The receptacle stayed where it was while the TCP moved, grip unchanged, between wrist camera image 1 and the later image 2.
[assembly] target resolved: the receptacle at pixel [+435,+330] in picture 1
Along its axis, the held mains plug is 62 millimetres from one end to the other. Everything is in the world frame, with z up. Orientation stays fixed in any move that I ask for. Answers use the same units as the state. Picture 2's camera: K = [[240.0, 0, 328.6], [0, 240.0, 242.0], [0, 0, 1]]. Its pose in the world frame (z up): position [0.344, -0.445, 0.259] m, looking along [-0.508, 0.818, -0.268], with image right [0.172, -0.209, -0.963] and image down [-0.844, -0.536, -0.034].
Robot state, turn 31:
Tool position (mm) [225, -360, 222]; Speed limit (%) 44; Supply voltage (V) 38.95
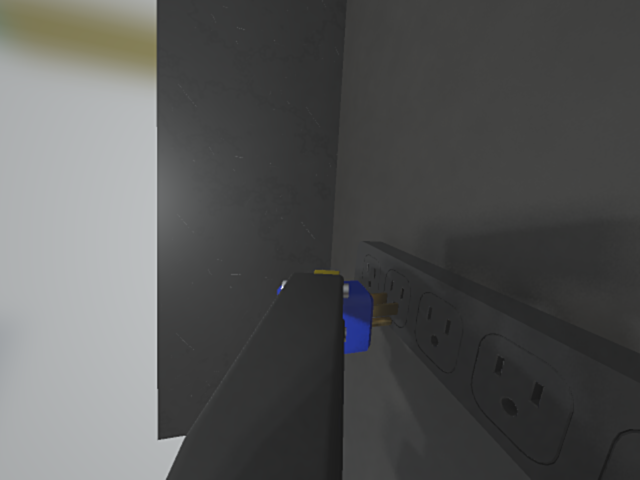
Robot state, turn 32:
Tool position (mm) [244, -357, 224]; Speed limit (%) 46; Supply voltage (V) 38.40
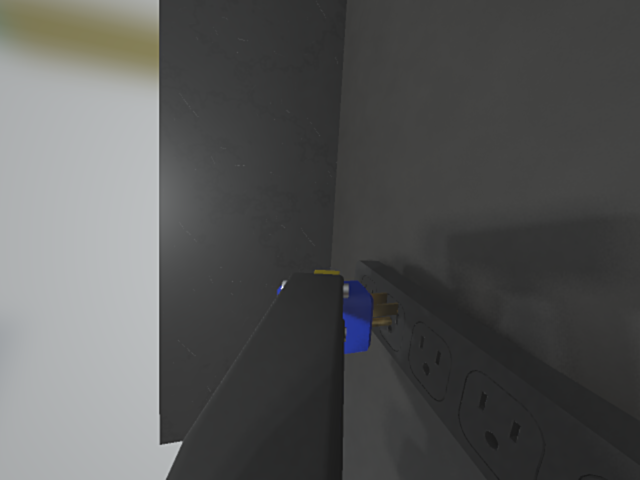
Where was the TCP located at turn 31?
[225, -360, 222]

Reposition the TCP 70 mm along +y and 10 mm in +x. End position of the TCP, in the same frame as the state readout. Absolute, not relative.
[254, -287, 224]
